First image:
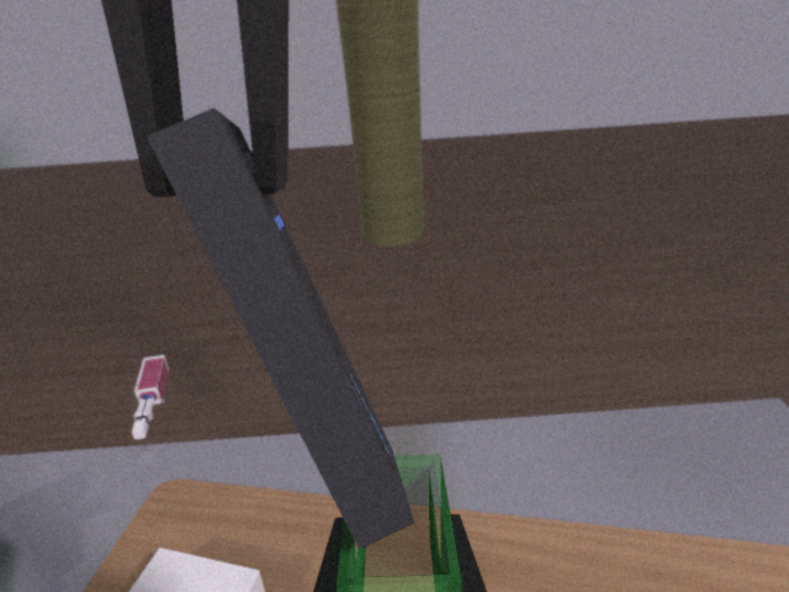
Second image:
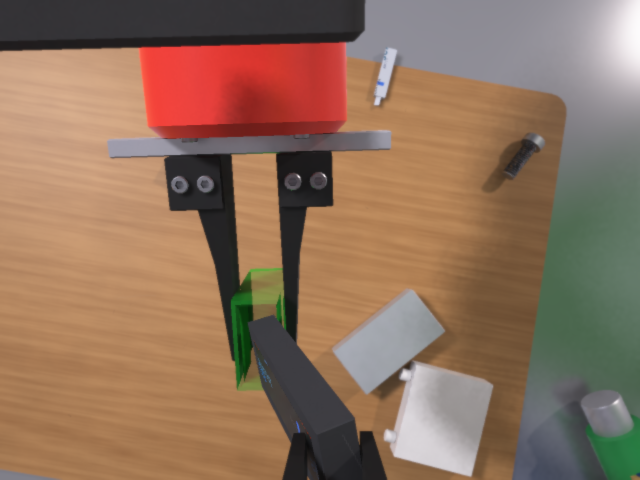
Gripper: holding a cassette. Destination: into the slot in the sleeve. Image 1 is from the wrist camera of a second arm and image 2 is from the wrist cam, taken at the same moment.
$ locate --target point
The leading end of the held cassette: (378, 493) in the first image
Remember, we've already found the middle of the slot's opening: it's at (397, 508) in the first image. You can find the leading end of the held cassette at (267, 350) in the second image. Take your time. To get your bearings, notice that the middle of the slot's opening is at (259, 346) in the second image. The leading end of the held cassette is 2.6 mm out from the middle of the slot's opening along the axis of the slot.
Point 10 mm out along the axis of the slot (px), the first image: (395, 455)
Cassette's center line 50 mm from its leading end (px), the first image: (240, 212)
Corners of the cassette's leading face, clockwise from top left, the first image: (349, 469), (392, 449), (415, 523), (359, 550)
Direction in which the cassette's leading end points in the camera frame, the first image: [0.39, 0.89, 0.23]
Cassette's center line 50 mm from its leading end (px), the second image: (322, 439)
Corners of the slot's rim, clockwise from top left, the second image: (238, 307), (275, 306), (279, 383), (243, 384)
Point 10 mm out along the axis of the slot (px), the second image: (255, 359)
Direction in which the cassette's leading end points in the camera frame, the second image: [-0.36, -0.20, 0.91]
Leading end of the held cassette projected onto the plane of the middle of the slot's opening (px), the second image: (268, 347)
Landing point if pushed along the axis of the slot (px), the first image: (378, 507)
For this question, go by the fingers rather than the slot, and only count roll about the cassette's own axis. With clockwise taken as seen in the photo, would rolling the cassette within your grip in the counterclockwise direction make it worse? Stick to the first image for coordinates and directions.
Yes
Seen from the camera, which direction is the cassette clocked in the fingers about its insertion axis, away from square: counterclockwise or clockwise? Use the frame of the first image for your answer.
counterclockwise
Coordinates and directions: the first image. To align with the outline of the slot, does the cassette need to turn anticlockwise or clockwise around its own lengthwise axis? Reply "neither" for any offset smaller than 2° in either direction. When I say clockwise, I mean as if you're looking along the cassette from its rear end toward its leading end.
Clockwise
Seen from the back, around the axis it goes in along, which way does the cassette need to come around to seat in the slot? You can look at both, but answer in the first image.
Clockwise
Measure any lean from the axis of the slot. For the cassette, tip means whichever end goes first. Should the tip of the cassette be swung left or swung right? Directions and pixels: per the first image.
It should be swung left.
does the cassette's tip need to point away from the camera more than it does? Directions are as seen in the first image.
yes
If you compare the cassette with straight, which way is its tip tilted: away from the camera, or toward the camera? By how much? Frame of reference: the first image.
Toward the camera, 2 degrees
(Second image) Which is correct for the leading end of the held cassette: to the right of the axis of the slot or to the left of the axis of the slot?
Right
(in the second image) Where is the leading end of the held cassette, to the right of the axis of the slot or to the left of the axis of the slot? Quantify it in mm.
Right, 3 mm
